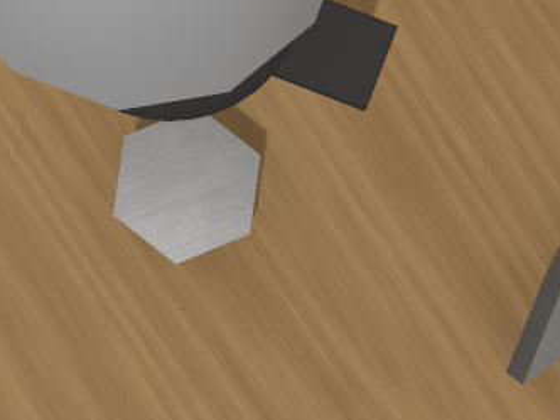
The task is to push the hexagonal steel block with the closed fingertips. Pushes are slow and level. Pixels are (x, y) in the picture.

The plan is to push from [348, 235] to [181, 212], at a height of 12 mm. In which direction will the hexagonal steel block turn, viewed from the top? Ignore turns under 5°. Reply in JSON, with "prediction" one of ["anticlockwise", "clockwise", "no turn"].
{"prediction": "clockwise"}

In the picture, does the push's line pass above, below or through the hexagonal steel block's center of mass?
Below it

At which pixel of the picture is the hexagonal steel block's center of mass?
[189, 185]

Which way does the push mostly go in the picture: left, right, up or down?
left
